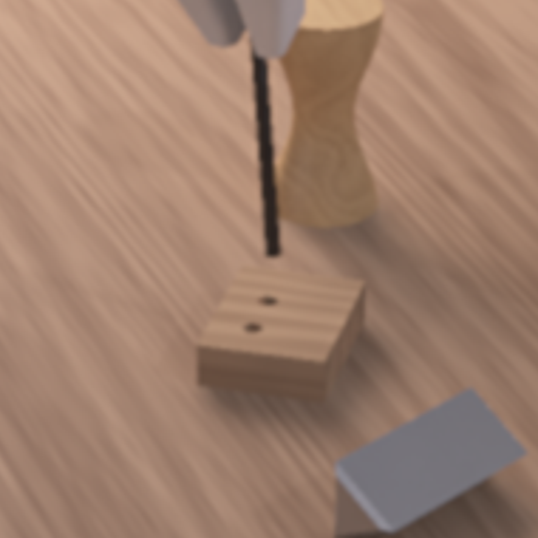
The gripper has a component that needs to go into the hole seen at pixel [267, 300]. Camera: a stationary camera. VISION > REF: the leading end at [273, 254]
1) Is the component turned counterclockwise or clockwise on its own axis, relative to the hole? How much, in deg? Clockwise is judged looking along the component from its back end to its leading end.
Unclear from this view: somewhere between 51 deg clockwise and 19 deg counterclockwise. A closer look or another angle would help.
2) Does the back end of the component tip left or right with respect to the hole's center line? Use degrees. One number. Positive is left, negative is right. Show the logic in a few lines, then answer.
Leading end at [273, 254]
30 mm back along its center line: [261, 91]
If it were straight, that would be at [275, 88]
The difference has a component of 13.5 px left
At about 6.25 px/mm, that's 13.5 / 6.25 = 2.2 mm
Its back end leans asin(2.2 / 30) = 4° that way, so its leading end points right
Answer: +4
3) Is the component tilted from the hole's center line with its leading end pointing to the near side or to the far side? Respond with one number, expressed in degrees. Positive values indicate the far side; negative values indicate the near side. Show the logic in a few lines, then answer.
Leading end at [273, 254]
30 mm back along its center line: [261, 91]
If it were straight, that would be at [275, 88]
The difference has a component of 1.7 px to the near side
At about 2.69 px/mm, that's 1.7 / 2.69 = 0.6 mm
Its back end leans asin(0.6 / 30) = 1° that way, so its leading end points to the far side
Answer: +1
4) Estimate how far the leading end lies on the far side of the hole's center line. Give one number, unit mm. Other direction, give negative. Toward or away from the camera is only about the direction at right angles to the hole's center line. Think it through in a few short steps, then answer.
Leading end at [273, 254], hole at [267, 300]
Gap along the axis ≈ 10.5 mm
Pushed straight in, it lands at [272, 311]
Its miss has a component of 10.4 px to the near side
Scale that way ≈ 2.94 px/mm
Offset = 10.4 / 2.94 = 3.5 mm
Answer: -3.5
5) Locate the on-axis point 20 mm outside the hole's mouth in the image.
[268, 193]
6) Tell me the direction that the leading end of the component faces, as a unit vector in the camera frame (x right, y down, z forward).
[0.05, 0.91, 0.42]
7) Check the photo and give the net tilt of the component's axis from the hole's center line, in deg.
4
